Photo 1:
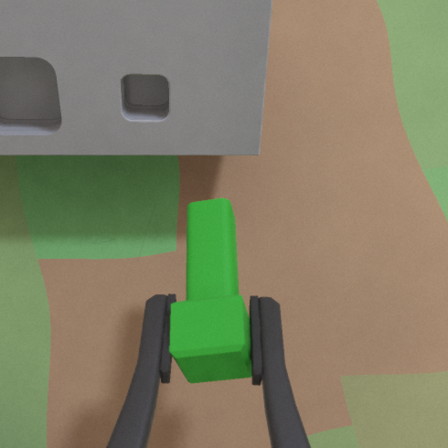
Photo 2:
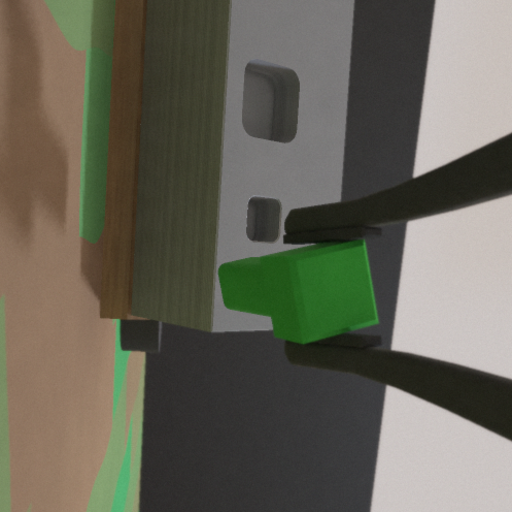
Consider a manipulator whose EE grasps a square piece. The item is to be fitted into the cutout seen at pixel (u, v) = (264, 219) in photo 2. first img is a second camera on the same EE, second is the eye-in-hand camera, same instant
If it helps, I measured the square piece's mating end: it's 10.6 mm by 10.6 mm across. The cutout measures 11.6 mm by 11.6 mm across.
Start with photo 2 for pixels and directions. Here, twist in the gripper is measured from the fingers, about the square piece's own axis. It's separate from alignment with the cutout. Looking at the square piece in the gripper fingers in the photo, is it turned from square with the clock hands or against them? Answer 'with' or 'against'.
against
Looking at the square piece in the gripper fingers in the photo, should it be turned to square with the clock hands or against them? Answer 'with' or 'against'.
with
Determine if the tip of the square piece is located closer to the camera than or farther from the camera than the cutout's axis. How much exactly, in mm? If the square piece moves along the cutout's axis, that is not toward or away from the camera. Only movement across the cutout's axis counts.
Closer, 22.1 mm
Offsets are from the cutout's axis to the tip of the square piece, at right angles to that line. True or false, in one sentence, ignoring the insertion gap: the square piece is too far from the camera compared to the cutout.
False, it is not too far from the camera.
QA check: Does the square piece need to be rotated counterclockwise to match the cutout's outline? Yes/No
No
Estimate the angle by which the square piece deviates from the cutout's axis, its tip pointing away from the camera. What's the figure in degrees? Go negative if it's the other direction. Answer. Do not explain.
18
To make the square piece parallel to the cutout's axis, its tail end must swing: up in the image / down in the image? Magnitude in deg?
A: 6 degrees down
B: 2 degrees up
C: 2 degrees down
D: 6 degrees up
C
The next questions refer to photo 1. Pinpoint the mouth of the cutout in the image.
(145, 98)
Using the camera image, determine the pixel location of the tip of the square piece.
(211, 213)
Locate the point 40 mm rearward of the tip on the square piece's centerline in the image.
(214, 368)
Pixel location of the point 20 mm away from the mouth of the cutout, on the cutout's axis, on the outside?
(142, 134)
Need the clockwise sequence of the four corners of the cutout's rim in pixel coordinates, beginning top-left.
(119, 75), (168, 75), (169, 120), (122, 120)
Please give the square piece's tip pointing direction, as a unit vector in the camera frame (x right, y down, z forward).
[-0.02, -0.80, 0.60]
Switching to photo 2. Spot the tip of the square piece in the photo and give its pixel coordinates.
(242, 283)
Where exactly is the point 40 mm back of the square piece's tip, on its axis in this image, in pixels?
(337, 290)
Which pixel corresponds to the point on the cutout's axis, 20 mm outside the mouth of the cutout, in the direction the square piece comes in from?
(321, 219)
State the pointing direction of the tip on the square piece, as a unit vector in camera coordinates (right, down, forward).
[-0.31, -0.04, 0.95]
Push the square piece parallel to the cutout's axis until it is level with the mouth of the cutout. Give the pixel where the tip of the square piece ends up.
(194, 277)
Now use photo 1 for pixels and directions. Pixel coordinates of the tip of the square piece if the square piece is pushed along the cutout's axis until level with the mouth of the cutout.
(207, 177)
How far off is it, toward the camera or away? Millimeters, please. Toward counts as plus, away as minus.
-22.3 mm
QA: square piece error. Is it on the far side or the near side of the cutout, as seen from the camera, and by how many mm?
Far side, 22.3 mm
